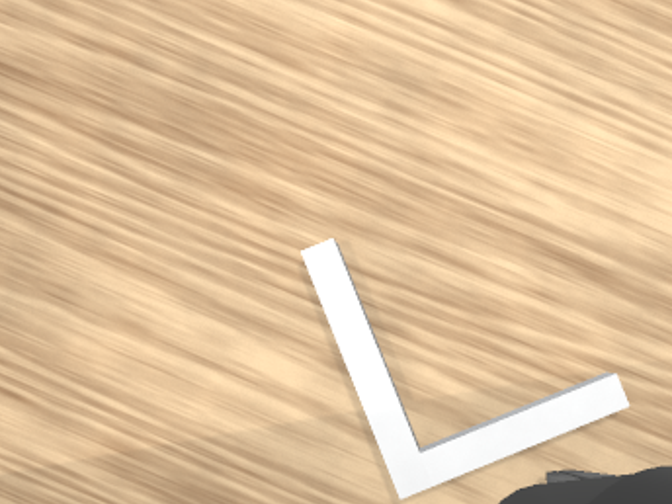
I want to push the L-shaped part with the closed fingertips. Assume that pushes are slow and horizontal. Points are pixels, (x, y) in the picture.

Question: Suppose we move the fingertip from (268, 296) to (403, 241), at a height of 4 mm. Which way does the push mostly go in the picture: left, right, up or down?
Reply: right

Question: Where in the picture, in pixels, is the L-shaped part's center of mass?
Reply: (436, 394)

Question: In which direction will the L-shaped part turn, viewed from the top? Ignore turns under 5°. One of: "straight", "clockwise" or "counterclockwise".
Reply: clockwise
